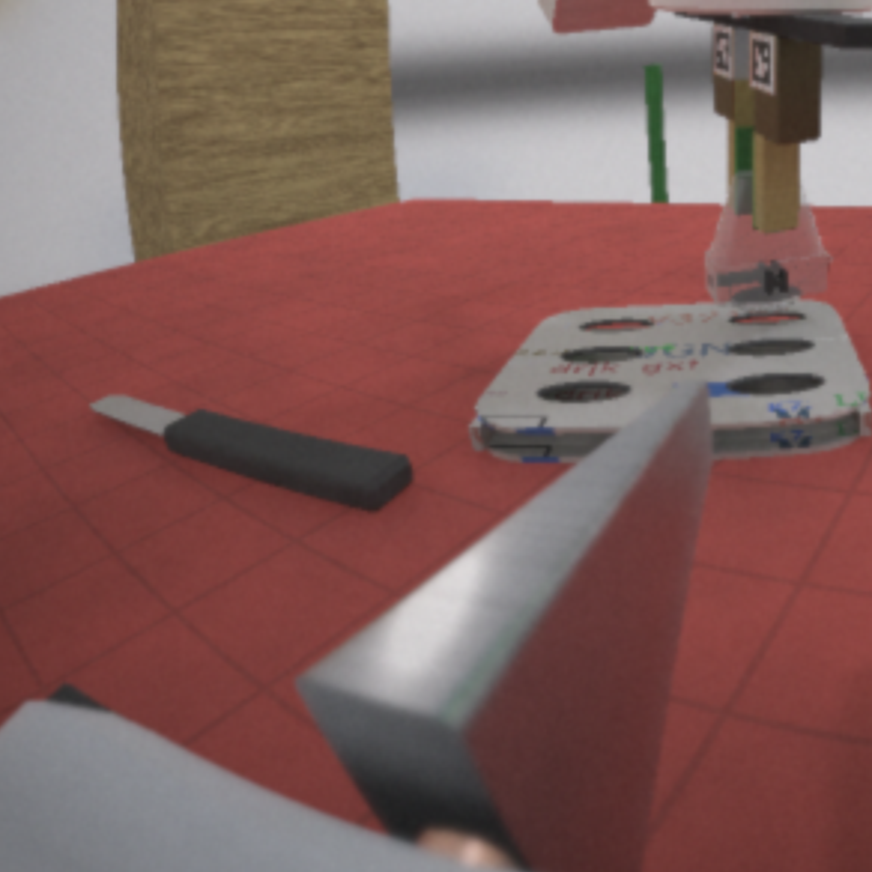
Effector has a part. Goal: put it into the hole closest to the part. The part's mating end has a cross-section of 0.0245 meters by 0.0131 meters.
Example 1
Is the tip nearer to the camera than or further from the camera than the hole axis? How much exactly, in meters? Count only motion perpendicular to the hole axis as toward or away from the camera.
Can't tell exactly from this view: somewhere between 0.0110 m nearer and 0.0030 m further. I'd look again from closer, or from another side.
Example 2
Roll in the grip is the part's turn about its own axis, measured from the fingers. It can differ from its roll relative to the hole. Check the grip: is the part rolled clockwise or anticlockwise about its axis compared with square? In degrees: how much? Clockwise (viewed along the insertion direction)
Clockwise, 7 deg
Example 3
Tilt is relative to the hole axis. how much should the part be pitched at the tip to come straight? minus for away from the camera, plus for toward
+10°
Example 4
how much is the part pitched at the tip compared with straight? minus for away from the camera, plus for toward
-10°
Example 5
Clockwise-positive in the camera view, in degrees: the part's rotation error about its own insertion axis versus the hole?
-16°
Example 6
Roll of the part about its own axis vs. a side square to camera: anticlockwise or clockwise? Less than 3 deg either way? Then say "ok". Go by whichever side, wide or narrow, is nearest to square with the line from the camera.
Anticlockwise
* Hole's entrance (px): (767, 318)
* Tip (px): (766, 311)
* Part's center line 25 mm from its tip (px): (766, 242)
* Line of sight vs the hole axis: 73 deg
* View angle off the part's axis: 64 deg
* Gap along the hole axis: 0.0031 m
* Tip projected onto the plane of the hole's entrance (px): (767, 320)
